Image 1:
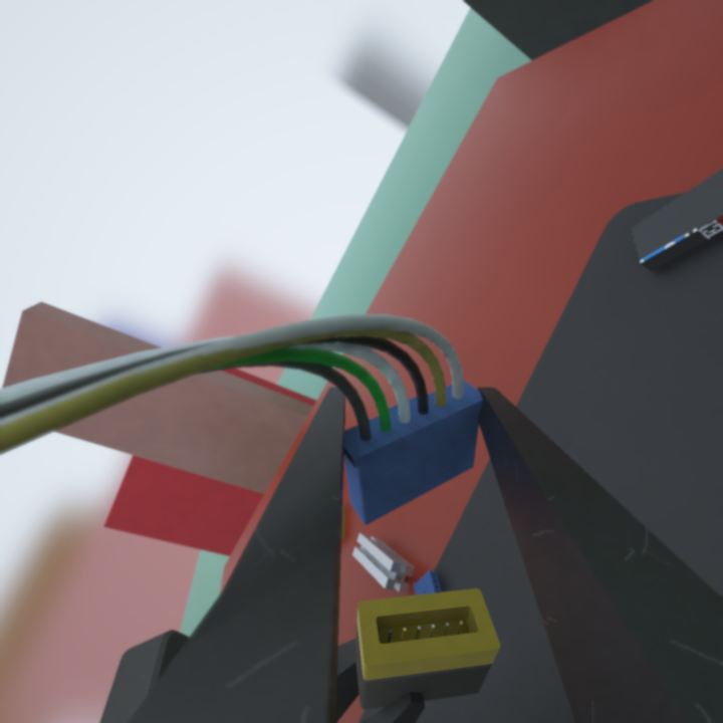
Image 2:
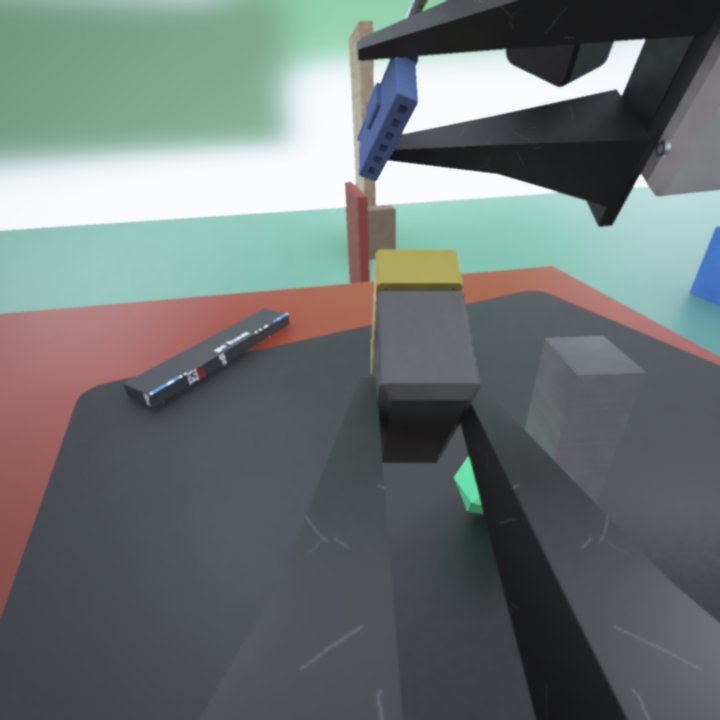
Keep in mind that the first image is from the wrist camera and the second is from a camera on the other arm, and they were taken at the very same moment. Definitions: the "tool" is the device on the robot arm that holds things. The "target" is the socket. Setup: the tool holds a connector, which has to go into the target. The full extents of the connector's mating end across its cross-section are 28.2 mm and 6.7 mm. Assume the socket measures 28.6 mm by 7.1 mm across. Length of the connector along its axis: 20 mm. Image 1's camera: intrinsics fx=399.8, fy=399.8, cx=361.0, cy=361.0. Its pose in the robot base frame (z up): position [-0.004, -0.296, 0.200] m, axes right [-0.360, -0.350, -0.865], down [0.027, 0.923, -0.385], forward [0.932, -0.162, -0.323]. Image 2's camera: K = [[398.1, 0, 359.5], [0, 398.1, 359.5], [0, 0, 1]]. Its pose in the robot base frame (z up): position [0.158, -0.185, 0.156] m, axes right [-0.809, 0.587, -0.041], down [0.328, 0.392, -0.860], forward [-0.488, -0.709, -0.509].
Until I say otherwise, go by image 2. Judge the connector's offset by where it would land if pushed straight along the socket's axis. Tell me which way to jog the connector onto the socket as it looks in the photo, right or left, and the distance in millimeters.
Right, 2.5 millimeters
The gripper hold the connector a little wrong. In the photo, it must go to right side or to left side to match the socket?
Right side
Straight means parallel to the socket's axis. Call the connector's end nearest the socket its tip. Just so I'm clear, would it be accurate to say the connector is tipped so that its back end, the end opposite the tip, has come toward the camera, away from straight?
Yes
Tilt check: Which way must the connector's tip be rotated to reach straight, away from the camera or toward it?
The tip must be rotated 6° toward the camera.
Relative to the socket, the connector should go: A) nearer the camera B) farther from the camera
B
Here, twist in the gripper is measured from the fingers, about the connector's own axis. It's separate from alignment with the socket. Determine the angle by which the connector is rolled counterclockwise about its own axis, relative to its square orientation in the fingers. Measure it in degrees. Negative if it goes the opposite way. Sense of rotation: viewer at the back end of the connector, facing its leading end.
28
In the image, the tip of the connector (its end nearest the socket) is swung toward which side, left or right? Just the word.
left
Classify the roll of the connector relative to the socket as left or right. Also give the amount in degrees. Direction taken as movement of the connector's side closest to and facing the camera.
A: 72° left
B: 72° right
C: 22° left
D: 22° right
D
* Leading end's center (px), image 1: (414, 484)
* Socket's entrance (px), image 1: (426, 624)
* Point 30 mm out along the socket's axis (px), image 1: (441, 564)
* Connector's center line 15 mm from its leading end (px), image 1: (414, 434)
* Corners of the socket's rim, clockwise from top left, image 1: (375, 616), (470, 605), (479, 632), (379, 644)
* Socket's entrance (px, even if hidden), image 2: (407, 309)
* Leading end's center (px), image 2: (386, 142)
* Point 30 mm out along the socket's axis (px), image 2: (400, 224)
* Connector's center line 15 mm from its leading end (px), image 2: (385, 109)
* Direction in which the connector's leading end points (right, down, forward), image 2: [-0.02, 0.91, -0.42]
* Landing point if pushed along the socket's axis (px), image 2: (394, 284)
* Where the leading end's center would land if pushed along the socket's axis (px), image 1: (394, 613)
